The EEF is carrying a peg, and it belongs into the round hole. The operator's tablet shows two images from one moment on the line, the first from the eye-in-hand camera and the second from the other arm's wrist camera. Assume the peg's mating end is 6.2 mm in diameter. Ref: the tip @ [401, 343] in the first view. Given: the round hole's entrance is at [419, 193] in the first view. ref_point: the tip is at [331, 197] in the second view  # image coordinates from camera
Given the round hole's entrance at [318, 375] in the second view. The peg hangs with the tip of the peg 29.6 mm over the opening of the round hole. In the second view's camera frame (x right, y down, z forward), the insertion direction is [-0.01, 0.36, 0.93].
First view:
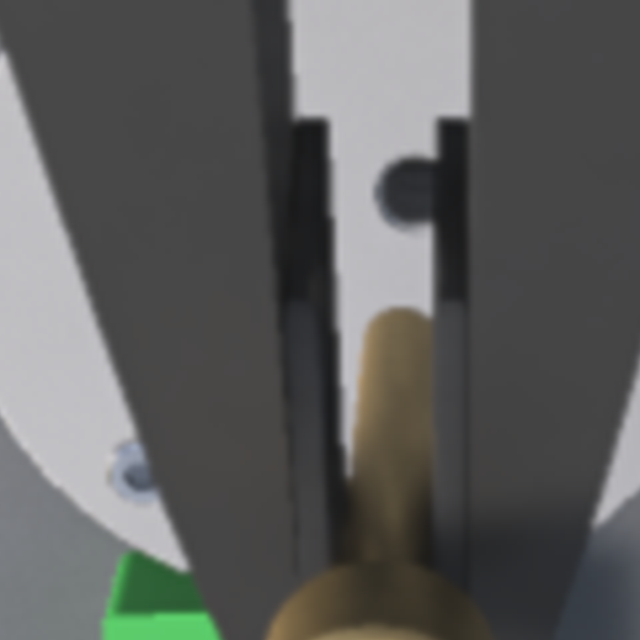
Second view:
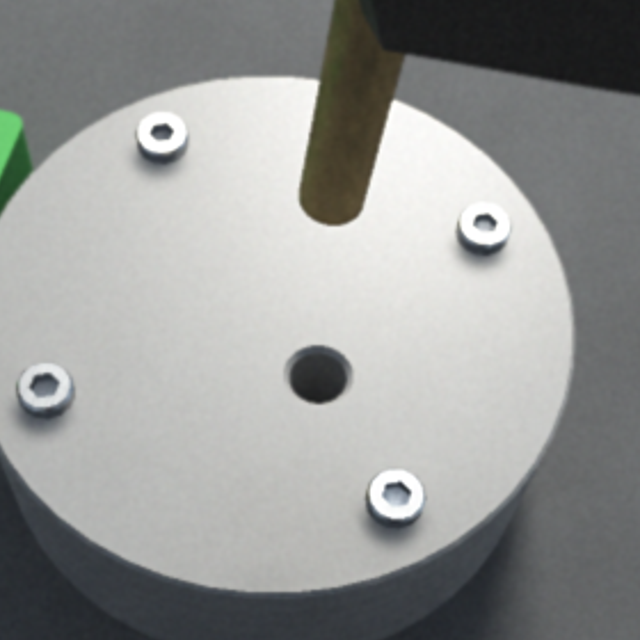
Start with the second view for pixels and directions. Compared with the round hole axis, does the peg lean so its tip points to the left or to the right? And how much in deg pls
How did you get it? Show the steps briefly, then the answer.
Tip at [331, 197]
10 mm back along its center line: [348, 122]
If it were straight, that would be at [339, 119]
The difference has a component of 9.5 px to the right
At about 11.99 px/mm, that's 9.5 / 11.99 = 0.8 mm
Its back end leans asin(0.8 / 10) = 5° that way, so its tip points to the left
=> left, 5 degrees
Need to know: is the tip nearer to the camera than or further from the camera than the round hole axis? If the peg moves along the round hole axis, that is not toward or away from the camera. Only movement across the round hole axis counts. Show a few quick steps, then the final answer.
The second view: tip at [331, 197], round hole at [318, 375]
The first view: tip at [401, 343], round hole at [419, 193]
Let g be the gap along the axis, d the offset away from the second view's camera, and s the offset to the right in the second view
s ≈ -0.7 mm
In the second view it looks 16.0 mm out along the axis: 0.51 g + 0.86 d = 16.0
In the first view it looks -0.9 mm across the axis (right is positive): -0.97 d - 0.23 s = -0.9
Solving: g = 29.5 mm, d = 1.1 mm
=> further
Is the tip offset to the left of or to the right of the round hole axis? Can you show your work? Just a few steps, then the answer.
Tip at [331, 197], round hole at [318, 375]
Gap along the axis ≈ 29.6 mm
Pushed straight in, it lands at [313, 366]
Its miss has a component of 5.8 px to the left
Scale that way ≈ 8.74 px/mm
Offset = 5.8 / 8.74 = 0.7 mm
=> left
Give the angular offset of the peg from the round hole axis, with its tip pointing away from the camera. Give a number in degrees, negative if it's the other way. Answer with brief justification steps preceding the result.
If it were straight, the peg would be seen about 39° from end-on
It's seen about 38° from end-on
Its back end leans 39 - 38 = 1° nearer to the camera, so its tip points further from the camera
=> 1
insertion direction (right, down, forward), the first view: [0.00, -0.47, 0.88]
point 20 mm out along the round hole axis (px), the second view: [330, 271]
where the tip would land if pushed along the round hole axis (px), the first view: [408, 202]
